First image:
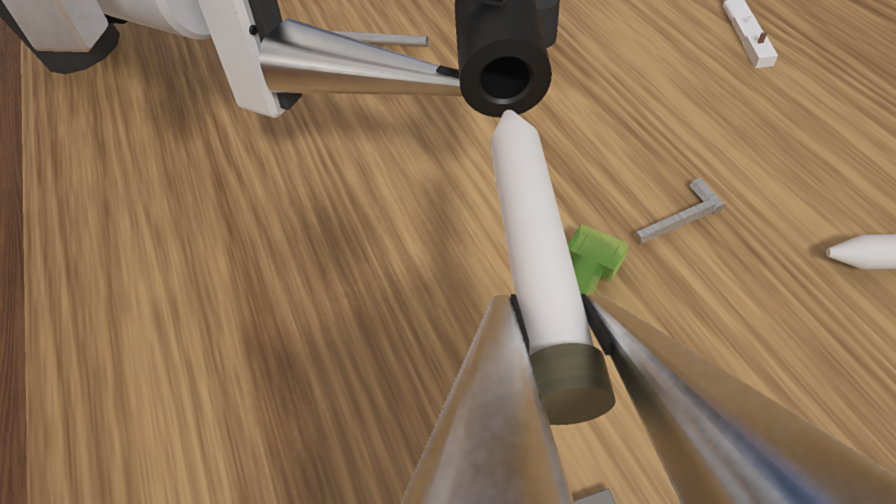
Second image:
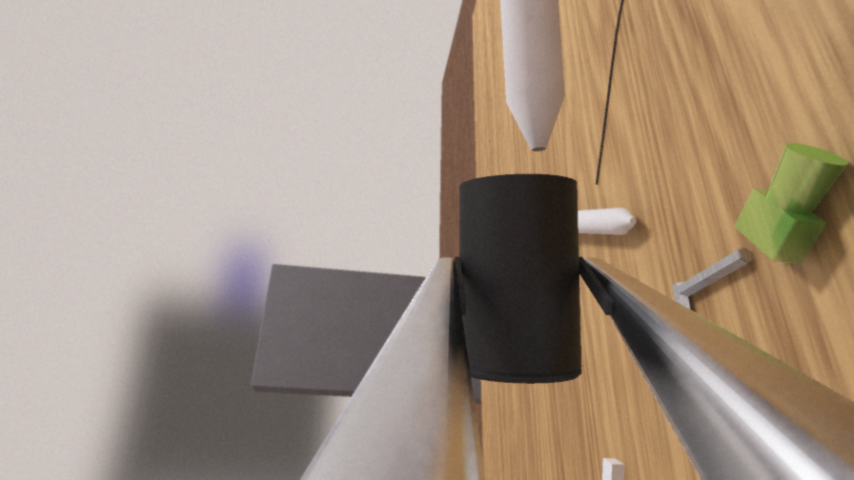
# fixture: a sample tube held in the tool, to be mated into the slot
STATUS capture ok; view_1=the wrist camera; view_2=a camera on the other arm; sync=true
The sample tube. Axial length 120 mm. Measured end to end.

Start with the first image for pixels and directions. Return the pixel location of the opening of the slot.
[505, 81]
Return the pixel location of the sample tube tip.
[508, 114]
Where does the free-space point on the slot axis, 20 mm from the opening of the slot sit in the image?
[510, 113]
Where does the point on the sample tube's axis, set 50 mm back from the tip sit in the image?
[528, 206]
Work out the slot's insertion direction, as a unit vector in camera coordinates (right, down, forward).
[-0.03, -0.79, 0.61]
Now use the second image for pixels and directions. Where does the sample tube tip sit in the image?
[538, 149]
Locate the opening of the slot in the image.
[517, 185]
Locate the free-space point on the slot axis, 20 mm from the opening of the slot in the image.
[516, 123]
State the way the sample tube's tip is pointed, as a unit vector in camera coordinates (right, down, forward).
[0.04, 0.99, -0.12]
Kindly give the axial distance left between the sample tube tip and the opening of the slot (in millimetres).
11.7 mm
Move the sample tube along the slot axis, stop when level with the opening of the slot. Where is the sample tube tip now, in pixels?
[539, 186]
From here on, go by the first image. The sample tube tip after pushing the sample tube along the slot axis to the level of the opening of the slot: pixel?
[505, 95]
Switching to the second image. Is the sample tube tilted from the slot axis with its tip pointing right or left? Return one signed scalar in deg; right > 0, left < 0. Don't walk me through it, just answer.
+2.5
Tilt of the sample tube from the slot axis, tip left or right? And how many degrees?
right, 2.5 degrees
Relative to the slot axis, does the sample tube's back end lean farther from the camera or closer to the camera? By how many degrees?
farther, 1.5 degrees
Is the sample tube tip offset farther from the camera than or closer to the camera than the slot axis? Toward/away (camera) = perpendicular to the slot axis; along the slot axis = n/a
farther
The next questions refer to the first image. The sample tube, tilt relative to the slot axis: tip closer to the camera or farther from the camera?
farther
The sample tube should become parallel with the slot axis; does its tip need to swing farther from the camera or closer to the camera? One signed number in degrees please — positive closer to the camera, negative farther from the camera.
+1.8
